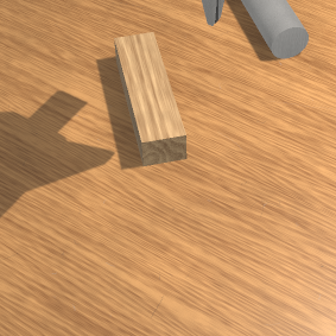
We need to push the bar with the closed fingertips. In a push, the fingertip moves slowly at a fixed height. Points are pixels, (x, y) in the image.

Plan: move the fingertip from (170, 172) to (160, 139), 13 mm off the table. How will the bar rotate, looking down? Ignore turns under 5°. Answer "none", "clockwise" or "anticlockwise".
none
